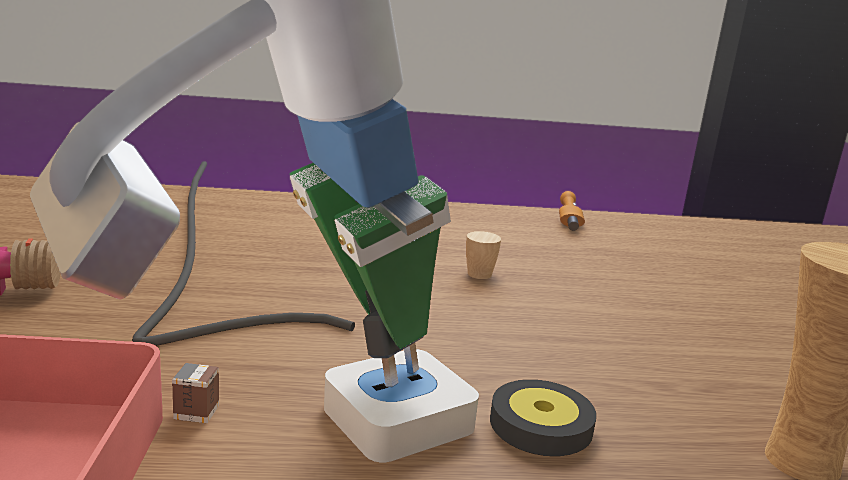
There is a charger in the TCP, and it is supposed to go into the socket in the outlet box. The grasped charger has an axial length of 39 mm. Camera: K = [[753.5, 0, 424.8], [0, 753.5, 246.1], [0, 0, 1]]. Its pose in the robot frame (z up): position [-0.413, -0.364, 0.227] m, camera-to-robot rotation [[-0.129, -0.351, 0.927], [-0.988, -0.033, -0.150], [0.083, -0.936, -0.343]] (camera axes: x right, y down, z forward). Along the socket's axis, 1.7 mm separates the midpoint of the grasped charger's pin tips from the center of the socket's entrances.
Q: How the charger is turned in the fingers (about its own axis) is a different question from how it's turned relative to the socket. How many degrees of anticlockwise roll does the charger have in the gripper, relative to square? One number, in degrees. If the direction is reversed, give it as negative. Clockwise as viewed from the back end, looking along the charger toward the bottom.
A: 28
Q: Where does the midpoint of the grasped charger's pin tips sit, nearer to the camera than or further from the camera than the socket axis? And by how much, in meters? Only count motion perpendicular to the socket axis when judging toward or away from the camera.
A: 0.0014 m further
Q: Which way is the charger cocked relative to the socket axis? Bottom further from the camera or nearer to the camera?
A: Nearer
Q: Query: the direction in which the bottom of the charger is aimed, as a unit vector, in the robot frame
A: [-0.24, -0.19, -0.95]
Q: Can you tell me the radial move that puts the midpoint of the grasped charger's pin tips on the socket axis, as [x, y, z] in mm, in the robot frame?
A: [-1.0, 2.8, 0.0]
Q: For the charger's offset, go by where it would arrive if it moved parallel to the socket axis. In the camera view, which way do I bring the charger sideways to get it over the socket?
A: To the left
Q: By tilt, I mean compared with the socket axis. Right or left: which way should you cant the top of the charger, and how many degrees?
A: Right, 13 degrees
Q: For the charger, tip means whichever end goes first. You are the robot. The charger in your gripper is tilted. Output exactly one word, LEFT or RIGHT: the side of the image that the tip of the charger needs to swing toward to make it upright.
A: LEFT
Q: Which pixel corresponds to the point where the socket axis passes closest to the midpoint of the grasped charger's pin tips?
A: (398, 379)
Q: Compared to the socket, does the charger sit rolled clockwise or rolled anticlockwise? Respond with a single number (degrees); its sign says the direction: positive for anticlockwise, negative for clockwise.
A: 27
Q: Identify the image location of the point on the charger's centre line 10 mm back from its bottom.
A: (400, 360)
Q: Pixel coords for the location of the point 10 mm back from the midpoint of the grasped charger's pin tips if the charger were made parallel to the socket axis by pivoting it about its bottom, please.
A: (404, 361)
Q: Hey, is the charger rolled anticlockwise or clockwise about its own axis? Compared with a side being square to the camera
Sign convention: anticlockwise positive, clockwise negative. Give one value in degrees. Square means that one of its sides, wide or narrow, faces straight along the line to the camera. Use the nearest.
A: -34
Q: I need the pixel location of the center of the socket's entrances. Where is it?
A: (397, 382)
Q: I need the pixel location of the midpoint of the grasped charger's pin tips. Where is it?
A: (403, 378)
